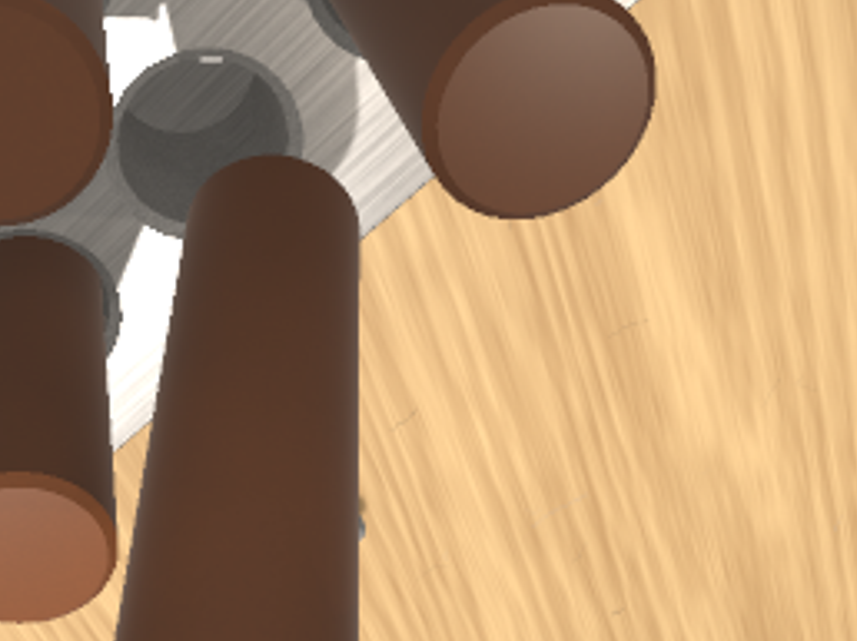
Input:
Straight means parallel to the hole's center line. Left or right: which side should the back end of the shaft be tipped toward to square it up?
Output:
Right

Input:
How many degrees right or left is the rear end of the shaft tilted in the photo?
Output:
12° left.

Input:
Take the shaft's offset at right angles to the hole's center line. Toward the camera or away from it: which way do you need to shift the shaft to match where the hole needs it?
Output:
Toward

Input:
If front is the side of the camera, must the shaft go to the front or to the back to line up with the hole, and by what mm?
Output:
To the front, 6 mm.

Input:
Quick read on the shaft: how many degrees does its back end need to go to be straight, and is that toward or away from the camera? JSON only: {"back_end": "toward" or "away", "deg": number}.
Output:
{"back_end": "toward", "deg": 5}

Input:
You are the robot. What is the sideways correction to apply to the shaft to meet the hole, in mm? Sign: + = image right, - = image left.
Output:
-6 mm

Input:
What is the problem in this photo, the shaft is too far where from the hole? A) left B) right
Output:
B

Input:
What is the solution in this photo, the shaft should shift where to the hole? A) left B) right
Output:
A
